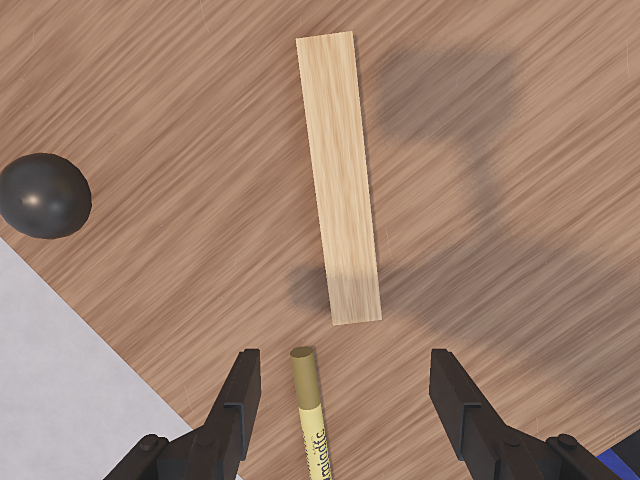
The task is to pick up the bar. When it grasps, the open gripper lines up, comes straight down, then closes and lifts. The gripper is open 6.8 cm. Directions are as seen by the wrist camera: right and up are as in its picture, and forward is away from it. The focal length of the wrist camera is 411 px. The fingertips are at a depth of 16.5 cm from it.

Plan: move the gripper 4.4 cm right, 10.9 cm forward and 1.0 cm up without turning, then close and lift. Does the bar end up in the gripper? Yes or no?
No

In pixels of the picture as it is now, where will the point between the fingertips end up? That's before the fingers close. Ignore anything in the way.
(400, 304)
